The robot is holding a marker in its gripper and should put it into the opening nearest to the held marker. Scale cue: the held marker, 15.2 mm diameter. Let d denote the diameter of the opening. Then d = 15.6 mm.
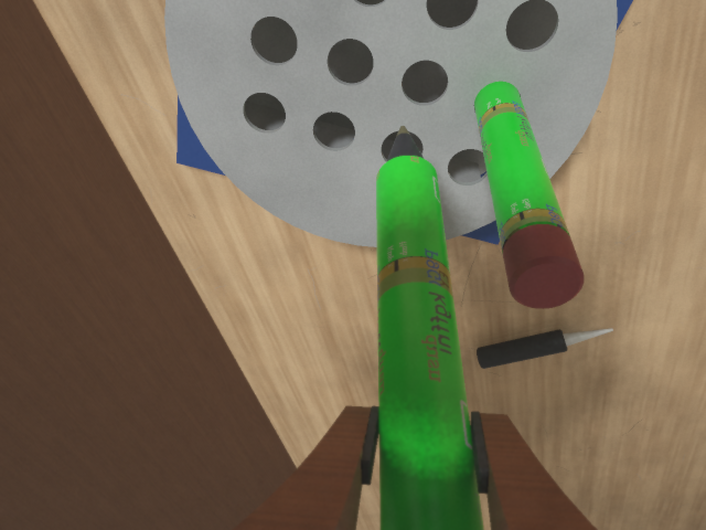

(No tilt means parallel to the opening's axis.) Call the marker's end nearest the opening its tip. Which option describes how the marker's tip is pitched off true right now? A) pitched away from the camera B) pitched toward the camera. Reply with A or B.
B

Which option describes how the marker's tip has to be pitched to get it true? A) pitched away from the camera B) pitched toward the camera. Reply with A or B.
A

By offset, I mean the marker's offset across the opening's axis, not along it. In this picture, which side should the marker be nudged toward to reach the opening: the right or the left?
It should be nudged toward the right.

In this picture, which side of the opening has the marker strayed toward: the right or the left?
It has strayed toward the left.

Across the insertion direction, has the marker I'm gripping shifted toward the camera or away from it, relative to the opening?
It has shifted toward the camera.

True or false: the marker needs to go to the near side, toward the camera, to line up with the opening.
False

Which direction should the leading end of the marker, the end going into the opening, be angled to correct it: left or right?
right

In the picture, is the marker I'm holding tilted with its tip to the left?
Yes

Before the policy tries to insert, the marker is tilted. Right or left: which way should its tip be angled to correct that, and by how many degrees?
Right, 4 degrees
